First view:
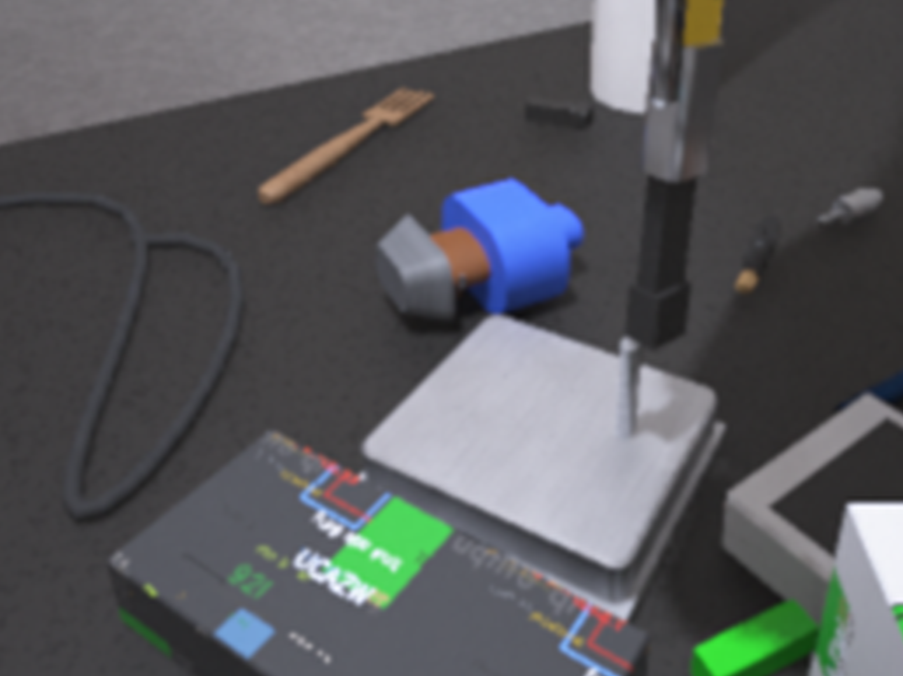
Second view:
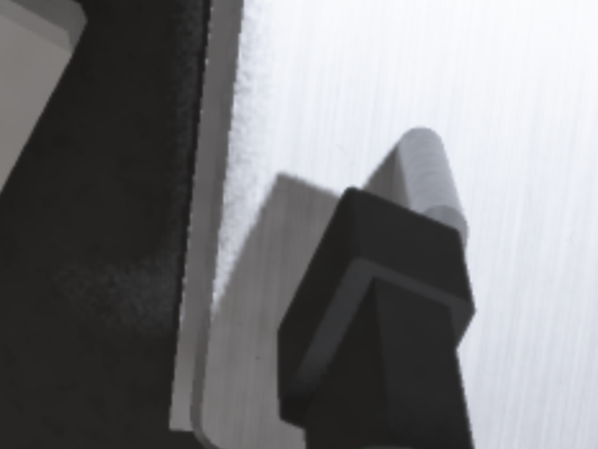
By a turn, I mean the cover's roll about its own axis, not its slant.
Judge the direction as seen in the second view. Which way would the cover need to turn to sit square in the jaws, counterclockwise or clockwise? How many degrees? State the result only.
17° counterclockwise
